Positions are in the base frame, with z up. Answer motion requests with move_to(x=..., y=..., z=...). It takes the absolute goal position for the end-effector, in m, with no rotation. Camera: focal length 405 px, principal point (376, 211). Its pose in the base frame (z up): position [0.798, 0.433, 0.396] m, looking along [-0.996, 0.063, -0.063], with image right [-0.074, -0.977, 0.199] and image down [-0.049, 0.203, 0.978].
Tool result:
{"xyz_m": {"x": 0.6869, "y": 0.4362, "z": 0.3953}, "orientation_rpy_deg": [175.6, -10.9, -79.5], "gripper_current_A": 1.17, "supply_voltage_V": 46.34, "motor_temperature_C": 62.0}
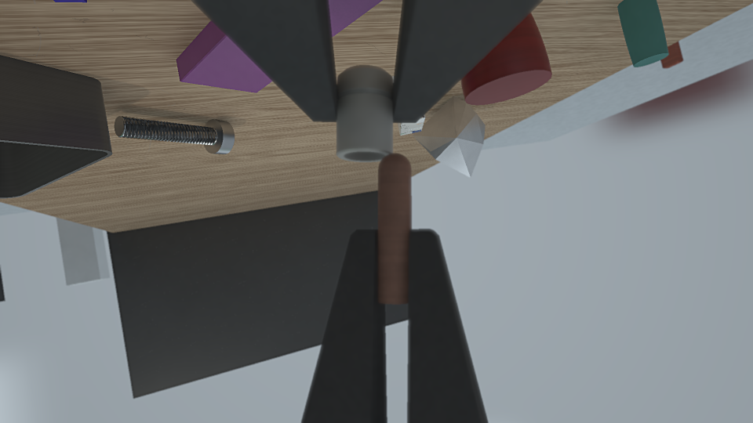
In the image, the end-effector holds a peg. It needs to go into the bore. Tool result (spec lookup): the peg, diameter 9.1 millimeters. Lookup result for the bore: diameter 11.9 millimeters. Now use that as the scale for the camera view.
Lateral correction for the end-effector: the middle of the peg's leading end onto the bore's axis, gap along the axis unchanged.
move_to(x=0.6836, y=0.4447, z=0.3937)
